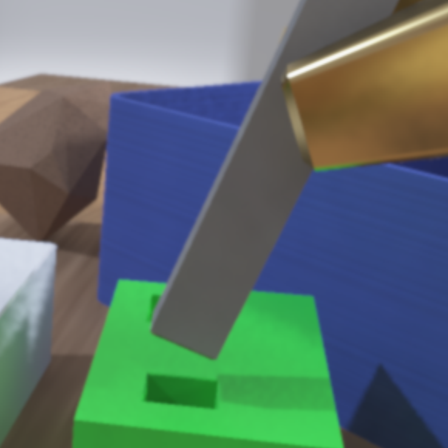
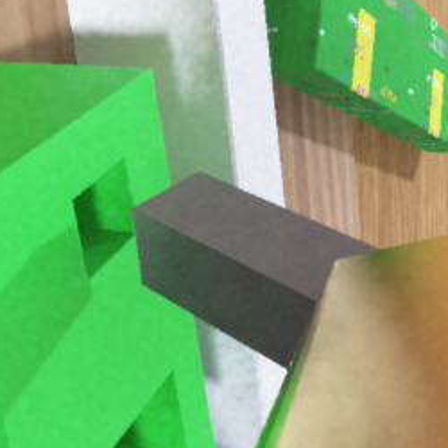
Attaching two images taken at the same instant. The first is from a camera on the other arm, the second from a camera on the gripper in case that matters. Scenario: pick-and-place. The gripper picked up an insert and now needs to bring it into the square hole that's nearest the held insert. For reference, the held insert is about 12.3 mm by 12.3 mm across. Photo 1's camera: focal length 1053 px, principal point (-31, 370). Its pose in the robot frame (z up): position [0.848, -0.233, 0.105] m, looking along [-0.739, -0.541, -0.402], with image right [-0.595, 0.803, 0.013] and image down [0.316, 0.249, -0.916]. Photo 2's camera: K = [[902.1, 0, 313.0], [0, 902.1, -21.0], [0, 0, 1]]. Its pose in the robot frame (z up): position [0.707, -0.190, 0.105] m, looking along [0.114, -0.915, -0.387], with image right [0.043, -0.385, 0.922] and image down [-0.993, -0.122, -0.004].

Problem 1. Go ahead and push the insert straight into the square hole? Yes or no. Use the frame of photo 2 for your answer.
No. Tilt the insert's back end 14° up in the image and 14° away from the camera, pivoting on its tip. Shift the insert 1 mm toward the camera. Then guide it straight in.

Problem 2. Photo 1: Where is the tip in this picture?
(182, 337)

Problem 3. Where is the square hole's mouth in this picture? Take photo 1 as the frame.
(181, 390)

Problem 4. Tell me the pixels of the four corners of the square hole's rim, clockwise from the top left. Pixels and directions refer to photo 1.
(148, 372), (218, 379), (216, 409), (142, 401)

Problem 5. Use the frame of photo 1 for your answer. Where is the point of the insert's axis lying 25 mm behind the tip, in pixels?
(245, 208)

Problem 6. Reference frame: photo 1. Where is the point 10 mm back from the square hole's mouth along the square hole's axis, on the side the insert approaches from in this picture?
(186, 338)

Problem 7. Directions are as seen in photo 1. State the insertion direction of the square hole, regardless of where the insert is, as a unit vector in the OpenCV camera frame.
[-0.01, 0.92, 0.40]

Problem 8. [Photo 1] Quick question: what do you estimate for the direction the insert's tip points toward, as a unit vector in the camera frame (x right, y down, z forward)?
[-0.35, 0.86, 0.38]

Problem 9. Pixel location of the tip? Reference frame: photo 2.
(168, 225)

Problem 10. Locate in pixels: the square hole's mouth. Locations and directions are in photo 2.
(107, 217)

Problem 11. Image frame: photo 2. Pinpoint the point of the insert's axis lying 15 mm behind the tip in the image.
(242, 262)

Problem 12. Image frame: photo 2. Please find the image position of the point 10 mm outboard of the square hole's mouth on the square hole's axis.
(166, 224)

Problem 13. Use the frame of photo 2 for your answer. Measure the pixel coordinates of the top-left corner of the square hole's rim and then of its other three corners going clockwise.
(73, 200), (124, 158), (138, 233), (89, 280)

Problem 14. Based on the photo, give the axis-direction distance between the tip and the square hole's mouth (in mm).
10

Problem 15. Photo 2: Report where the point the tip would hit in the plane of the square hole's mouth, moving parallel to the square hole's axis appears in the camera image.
(110, 218)

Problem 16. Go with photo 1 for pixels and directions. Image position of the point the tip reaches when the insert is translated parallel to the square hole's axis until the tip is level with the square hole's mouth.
(177, 388)
